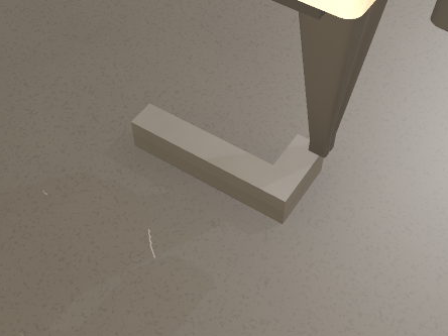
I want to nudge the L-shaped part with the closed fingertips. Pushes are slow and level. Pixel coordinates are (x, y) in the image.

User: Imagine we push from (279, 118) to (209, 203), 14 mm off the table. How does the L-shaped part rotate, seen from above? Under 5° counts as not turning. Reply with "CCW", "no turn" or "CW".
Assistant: CW
